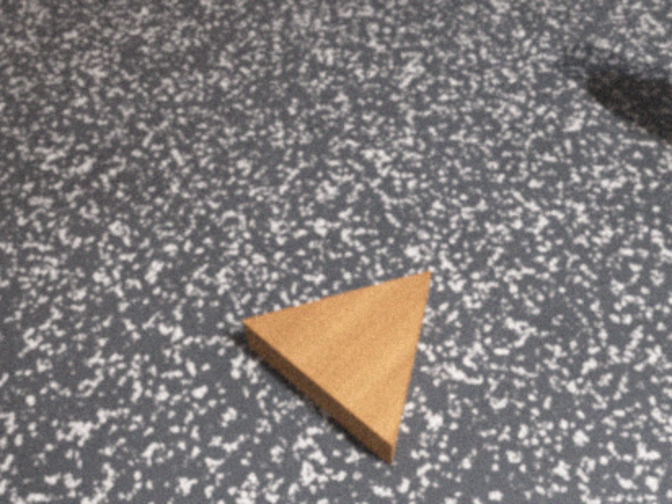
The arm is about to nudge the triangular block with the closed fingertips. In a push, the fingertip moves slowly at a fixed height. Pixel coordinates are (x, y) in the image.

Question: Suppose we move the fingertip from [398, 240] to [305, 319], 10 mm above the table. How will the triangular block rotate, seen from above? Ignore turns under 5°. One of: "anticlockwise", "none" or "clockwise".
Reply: anticlockwise
